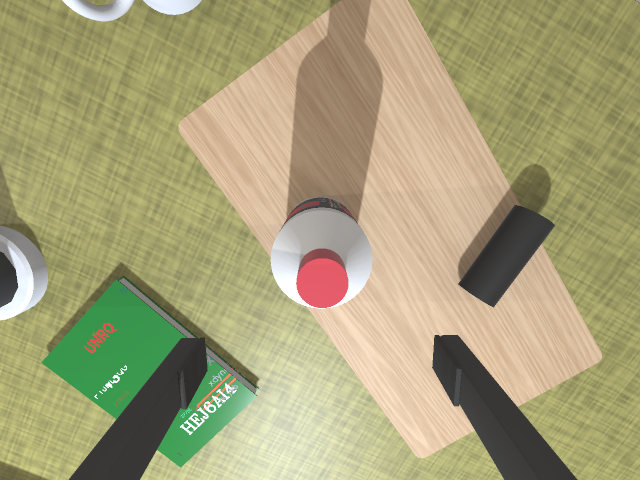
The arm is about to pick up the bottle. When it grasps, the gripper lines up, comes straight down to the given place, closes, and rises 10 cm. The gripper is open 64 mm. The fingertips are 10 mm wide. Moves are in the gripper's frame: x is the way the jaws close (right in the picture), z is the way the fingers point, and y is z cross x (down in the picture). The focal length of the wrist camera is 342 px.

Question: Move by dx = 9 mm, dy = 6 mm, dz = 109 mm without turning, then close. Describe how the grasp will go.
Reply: It's held firmly, and lifts cleanly.

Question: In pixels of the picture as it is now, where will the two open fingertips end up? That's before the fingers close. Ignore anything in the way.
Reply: (279, 265) and (386, 264)

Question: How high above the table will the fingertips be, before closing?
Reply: 125 mm
